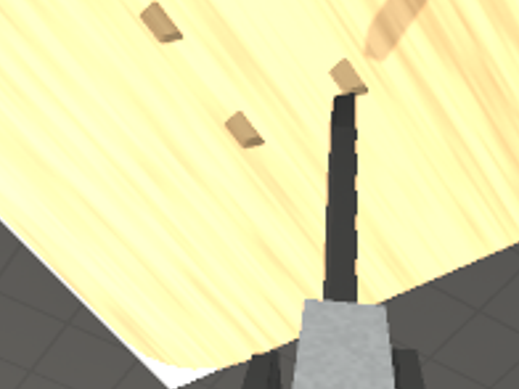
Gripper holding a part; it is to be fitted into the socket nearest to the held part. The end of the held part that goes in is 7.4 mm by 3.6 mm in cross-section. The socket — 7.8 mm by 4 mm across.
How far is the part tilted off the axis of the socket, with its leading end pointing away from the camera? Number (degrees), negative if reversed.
1.4

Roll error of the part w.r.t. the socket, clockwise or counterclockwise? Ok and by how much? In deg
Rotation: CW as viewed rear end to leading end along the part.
Clockwise, 37.3°

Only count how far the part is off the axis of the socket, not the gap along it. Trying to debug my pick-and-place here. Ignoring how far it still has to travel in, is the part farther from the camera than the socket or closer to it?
Farther
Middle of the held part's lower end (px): (342, 110)
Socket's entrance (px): (347, 80)
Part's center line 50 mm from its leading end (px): (338, 321)
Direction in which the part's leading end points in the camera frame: [-0.04, -0.56, 0.83]
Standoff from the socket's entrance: 6.4 mm
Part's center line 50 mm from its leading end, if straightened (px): (341, 329)
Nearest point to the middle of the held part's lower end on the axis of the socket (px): (347, 100)
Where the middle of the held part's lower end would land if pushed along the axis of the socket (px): (342, 89)
